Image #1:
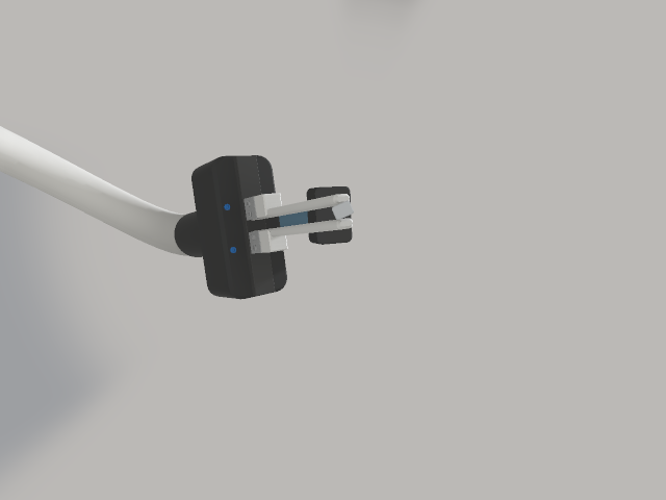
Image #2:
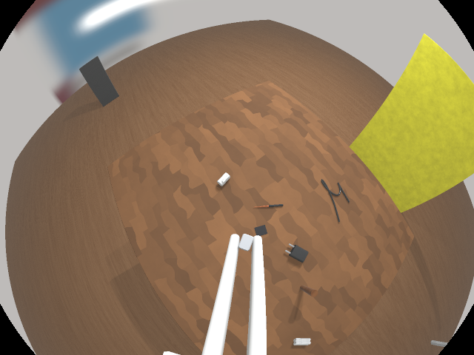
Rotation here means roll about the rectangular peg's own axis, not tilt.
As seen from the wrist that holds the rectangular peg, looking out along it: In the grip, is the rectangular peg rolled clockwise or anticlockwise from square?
clockwise
